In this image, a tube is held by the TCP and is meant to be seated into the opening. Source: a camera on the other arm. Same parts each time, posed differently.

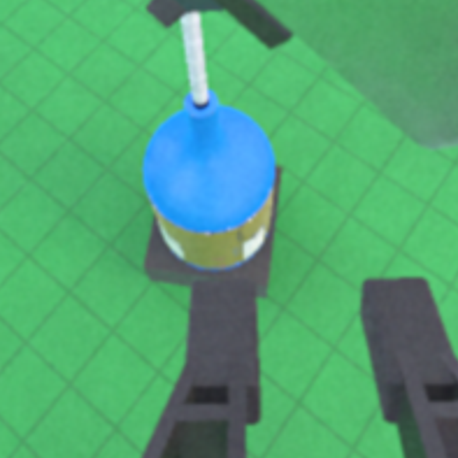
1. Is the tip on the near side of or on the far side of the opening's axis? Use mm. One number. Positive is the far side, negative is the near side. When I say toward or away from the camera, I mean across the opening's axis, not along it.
0.0
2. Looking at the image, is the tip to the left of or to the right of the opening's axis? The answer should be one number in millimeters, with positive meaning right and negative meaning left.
0.0
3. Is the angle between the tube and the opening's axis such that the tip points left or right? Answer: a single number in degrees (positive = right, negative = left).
0
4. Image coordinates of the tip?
[200, 97]
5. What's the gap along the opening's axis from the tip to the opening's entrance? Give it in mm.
4.4 mm

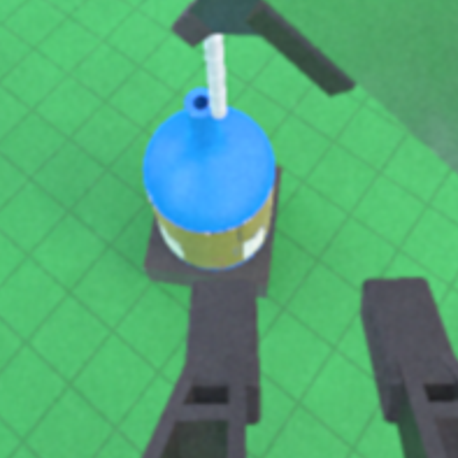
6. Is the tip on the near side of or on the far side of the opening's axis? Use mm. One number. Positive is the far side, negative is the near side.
-5.2
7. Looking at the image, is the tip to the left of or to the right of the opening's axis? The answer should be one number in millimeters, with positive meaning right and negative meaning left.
6.5
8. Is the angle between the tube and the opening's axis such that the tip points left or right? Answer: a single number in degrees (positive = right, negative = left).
0
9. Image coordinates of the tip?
[218, 111]
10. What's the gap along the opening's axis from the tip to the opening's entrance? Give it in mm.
1.0 mm

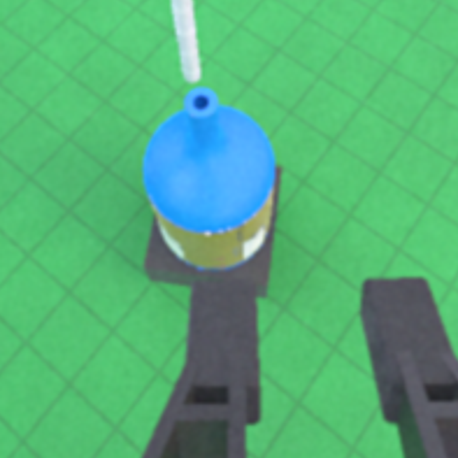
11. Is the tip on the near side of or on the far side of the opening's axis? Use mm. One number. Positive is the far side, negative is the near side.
-2.7
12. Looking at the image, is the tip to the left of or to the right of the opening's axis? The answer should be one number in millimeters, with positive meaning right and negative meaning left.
-1.9
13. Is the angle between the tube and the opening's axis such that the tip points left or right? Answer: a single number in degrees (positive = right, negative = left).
0
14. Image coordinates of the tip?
[192, 75]
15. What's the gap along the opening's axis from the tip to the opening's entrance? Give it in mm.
26.7 mm

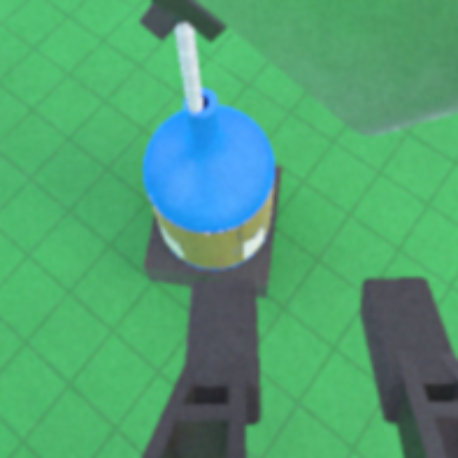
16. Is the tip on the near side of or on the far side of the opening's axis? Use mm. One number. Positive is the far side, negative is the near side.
-1.2
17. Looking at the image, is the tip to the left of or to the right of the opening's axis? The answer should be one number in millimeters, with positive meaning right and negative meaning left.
-2.3
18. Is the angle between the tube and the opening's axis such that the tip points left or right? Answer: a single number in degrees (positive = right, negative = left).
0
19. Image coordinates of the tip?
[195, 105]
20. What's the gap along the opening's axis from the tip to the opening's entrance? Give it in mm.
0.1 mm

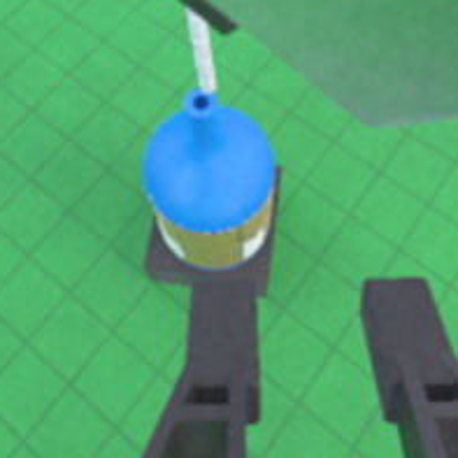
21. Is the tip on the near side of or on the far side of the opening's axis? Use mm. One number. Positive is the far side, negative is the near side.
2.3
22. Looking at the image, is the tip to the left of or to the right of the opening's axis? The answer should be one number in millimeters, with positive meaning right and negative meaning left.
3.4
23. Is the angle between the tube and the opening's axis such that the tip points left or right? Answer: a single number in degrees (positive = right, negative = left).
2
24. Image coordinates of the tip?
[208, 86]
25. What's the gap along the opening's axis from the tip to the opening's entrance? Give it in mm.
7.8 mm

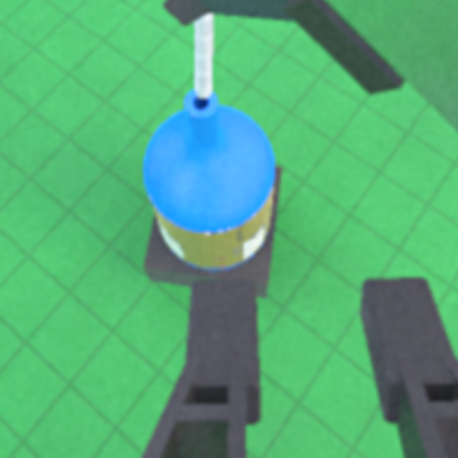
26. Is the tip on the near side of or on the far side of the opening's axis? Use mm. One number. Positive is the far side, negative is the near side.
-1.1
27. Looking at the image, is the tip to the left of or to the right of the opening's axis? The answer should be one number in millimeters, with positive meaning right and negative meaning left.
1.4
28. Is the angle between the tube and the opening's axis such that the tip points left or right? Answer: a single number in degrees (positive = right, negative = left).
-3
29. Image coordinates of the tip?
[203, 91]
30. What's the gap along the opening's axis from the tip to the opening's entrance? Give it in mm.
10.8 mm
